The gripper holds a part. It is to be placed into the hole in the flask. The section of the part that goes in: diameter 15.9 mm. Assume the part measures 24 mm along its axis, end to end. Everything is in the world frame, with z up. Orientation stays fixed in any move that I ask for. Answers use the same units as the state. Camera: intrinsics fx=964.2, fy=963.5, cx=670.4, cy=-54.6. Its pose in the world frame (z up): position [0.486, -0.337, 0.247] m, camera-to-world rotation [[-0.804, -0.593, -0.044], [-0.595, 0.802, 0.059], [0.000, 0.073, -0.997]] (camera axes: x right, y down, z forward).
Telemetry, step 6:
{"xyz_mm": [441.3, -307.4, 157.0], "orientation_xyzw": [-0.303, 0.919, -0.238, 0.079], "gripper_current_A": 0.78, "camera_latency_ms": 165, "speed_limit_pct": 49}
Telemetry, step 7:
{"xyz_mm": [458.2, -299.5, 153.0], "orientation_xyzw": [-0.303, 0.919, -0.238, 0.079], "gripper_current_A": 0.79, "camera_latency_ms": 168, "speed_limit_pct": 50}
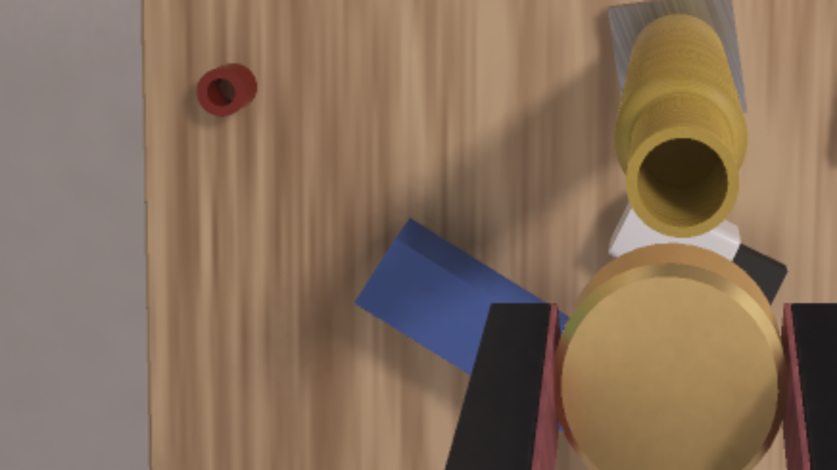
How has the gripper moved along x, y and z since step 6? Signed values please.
[16.9, 7.9, -4.0]
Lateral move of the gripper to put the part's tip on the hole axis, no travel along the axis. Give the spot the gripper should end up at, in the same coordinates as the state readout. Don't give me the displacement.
[454.6, -296.9, 153.0]
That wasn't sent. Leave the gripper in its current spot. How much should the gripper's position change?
[0.0, 0.0, 0.0]
